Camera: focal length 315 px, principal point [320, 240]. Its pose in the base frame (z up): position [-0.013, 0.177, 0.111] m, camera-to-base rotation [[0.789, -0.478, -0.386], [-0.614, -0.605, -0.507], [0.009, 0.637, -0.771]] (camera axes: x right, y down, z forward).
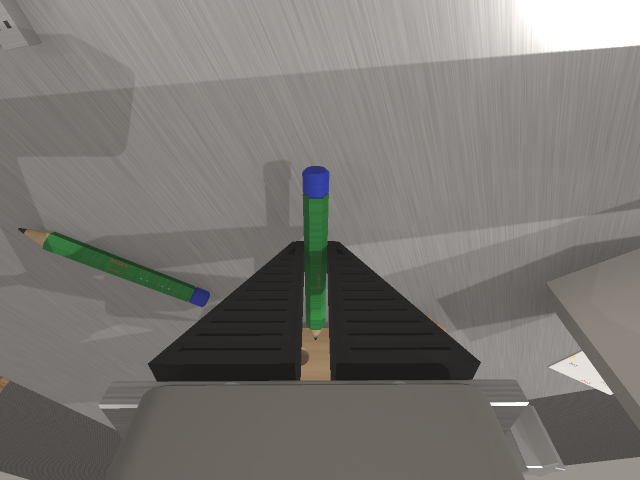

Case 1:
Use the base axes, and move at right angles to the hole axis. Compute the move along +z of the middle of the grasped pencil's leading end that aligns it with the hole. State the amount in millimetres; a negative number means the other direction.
-5.0
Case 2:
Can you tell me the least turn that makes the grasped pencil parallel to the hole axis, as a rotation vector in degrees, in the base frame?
[4, -3, -1]
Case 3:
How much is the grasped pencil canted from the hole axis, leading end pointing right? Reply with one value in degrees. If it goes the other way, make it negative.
1
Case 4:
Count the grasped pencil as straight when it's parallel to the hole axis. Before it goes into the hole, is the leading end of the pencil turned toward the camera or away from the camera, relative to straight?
toward
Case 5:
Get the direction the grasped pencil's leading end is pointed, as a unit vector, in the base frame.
[-0.62, -0.78, 0.08]
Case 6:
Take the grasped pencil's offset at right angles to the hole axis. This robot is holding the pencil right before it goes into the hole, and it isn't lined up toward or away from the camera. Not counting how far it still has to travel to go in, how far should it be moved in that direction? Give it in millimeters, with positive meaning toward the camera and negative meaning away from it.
-5.1 mm
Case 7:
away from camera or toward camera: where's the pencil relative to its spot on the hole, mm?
toward camera, 5.1 mm
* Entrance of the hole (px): [299, 356]
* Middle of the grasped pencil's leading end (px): [315, 339]
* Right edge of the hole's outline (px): [308, 356]
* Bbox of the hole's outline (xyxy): [290, 348, 308, 364]
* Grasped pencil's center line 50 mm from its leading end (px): [315, 260]
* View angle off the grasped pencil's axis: 38°
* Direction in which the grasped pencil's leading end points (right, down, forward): [-0.01, 0.82, 0.57]
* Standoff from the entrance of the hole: 24.6 mm
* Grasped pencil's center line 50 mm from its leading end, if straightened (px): [318, 267]
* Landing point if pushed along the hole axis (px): [314, 365]
